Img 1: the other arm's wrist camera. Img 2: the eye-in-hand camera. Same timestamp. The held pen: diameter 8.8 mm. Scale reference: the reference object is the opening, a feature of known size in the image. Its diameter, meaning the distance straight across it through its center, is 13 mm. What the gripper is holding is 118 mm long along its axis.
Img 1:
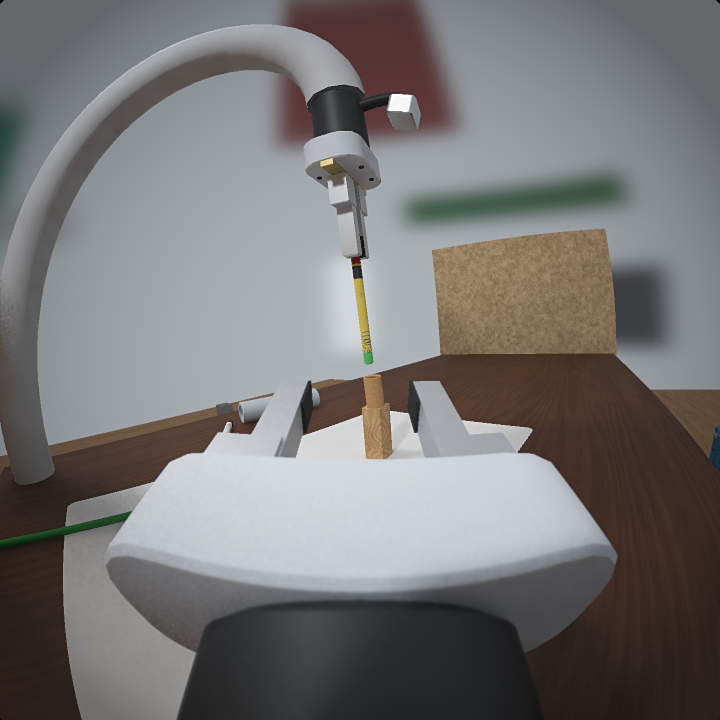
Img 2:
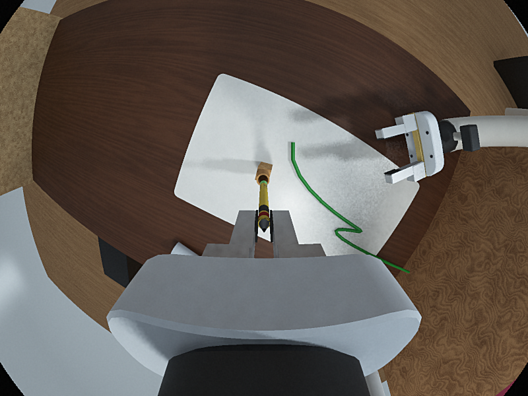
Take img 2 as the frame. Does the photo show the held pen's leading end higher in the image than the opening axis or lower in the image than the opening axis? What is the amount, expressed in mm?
Lower, 1.4 mm

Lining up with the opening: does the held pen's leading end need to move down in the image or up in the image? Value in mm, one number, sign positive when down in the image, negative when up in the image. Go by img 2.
-1.4

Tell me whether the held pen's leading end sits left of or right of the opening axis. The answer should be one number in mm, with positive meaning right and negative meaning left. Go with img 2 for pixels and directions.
0.7

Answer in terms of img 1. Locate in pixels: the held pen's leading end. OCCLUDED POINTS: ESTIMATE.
[368, 363]

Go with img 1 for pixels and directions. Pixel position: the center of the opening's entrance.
[372, 376]

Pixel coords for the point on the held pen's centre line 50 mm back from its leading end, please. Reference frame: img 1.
[362, 311]

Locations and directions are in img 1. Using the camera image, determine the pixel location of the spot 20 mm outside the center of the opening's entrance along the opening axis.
[369, 356]

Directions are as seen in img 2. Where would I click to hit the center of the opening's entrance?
[263, 180]

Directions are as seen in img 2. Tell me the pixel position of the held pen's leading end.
[263, 183]

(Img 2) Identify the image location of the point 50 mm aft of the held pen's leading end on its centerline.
[263, 197]

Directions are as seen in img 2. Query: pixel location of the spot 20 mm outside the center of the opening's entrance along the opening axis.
[262, 184]

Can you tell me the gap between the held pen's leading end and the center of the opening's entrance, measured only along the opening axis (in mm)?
13.0 mm

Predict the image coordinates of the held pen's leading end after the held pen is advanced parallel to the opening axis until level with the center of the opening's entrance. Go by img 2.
[263, 181]

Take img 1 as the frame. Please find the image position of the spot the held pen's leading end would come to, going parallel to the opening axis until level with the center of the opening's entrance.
[370, 376]
